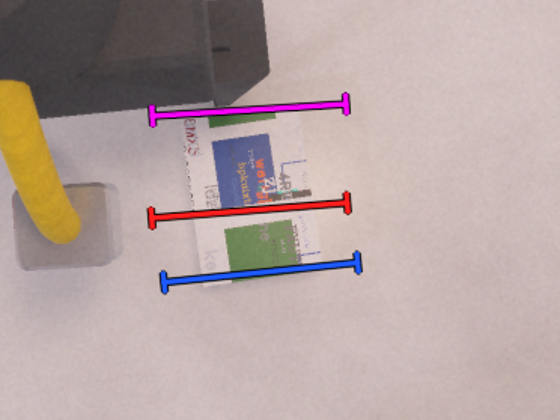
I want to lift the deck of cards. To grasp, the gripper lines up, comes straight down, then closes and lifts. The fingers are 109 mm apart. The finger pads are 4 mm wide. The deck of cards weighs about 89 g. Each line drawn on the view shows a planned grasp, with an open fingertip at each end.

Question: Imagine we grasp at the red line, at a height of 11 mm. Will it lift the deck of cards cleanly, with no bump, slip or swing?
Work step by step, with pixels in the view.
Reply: Open fingertips: (151, 218) and (347, 202)
Way in: clear.
The fingers overlap it by 8 mm from their tips.
Width at the pads: 65 mm
Once gripped, the pads press on it head-on.
Weight: about 89 g
Center of mass: (251, 195), 8 mm horizontally from the middle of where it's gripped
The pads can hold that.
Answer: Yes.
